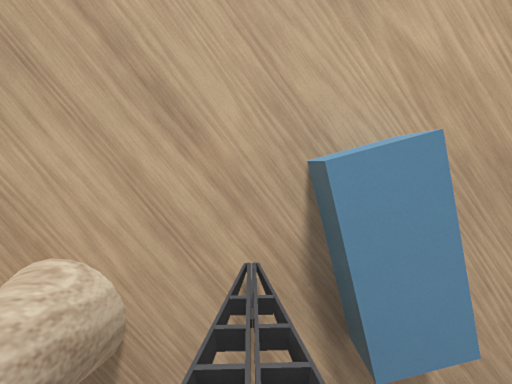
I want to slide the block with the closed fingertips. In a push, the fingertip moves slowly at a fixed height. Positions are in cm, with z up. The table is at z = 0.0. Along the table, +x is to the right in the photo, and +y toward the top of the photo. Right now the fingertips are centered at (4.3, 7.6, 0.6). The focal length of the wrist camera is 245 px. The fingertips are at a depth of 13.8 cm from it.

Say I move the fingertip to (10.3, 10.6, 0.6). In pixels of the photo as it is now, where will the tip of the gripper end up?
(359, 213)

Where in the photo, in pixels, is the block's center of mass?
(387, 252)

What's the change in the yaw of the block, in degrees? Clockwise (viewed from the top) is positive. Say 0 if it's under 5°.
16

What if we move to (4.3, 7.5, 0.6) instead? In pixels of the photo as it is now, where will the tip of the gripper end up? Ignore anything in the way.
(251, 267)

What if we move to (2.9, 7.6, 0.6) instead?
(225, 267)

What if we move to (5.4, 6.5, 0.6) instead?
(270, 284)

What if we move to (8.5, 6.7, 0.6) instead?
(324, 280)
